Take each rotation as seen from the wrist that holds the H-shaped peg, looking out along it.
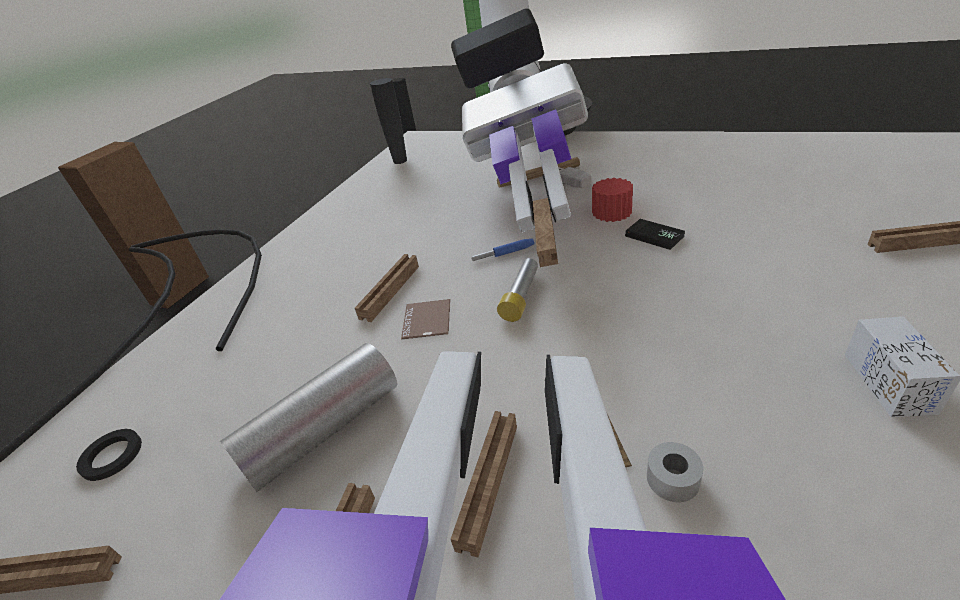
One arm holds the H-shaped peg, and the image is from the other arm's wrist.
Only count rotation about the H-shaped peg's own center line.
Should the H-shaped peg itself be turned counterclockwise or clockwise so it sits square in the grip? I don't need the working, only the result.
Clockwise
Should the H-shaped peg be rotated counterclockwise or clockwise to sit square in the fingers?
Clockwise
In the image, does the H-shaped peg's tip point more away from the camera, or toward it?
Toward
